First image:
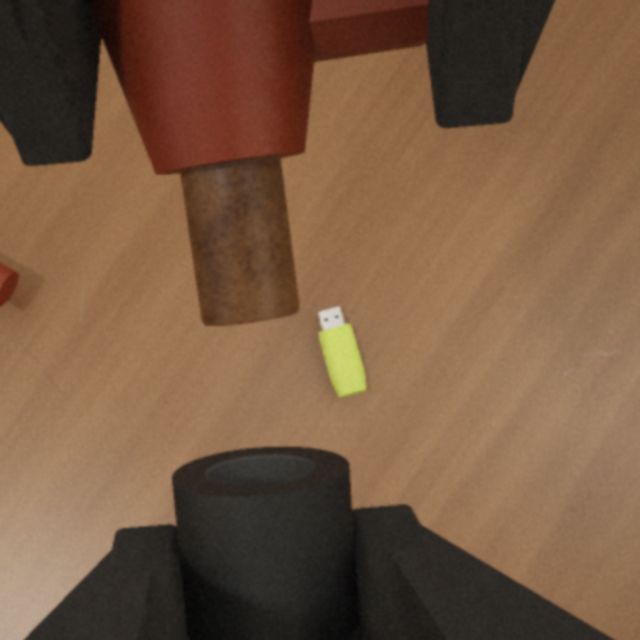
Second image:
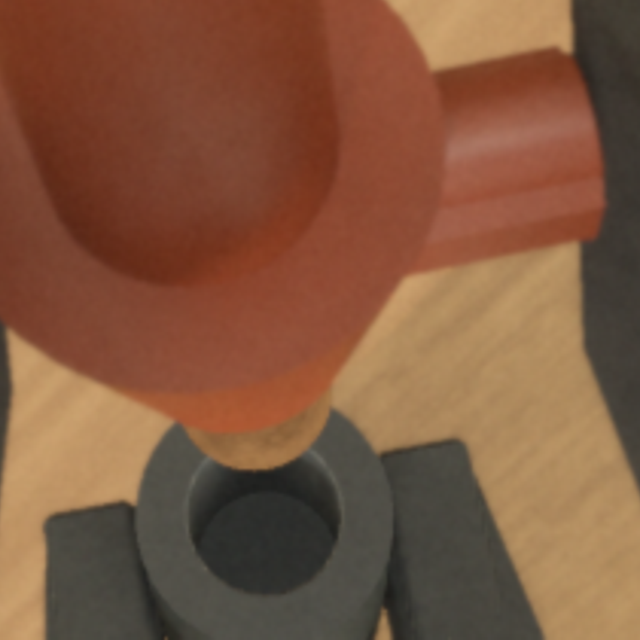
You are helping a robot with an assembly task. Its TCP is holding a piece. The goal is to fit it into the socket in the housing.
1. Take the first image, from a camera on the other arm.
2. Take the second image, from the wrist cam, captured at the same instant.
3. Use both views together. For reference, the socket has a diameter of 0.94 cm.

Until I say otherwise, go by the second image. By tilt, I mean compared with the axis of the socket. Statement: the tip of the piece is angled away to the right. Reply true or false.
true
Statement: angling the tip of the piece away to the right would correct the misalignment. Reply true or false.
false
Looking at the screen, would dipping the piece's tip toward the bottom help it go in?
No
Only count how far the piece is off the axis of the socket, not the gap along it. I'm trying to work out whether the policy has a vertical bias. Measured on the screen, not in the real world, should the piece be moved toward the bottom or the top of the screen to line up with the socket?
Bottom
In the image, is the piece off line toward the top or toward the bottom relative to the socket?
Toward the top
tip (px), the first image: (251, 318)
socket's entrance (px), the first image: (260, 469)
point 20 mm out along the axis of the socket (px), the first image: (241, 241)
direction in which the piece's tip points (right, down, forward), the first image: [0.14, 0.97, 0.18]
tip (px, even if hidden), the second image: (254, 394)
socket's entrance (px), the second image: (263, 513)
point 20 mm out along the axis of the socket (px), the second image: (256, 419)
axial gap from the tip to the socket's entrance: 13.0 mm
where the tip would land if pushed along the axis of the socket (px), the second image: (259, 456)
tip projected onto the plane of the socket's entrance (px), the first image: (262, 459)
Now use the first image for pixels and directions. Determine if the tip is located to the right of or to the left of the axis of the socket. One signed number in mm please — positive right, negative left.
0.3
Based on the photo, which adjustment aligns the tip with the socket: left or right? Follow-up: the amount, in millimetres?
0.3 mm left
